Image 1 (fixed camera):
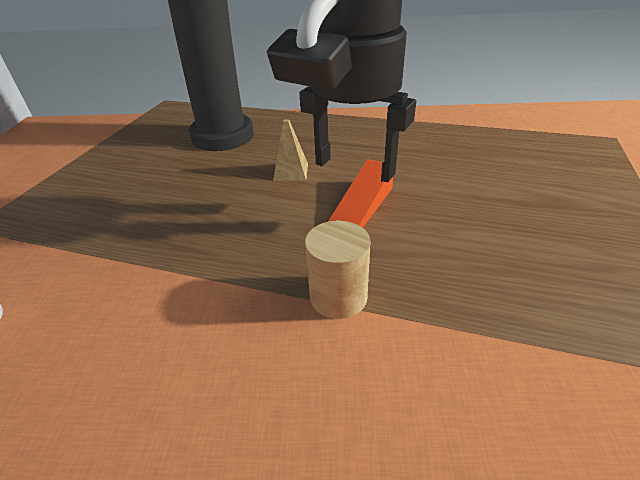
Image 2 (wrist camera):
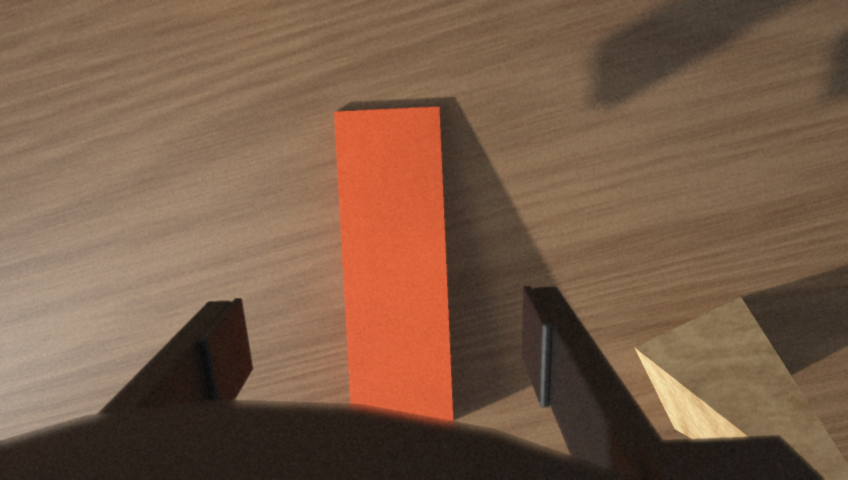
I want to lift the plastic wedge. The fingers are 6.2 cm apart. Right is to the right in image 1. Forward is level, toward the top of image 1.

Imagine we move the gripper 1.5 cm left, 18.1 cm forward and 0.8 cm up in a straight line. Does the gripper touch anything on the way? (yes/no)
no
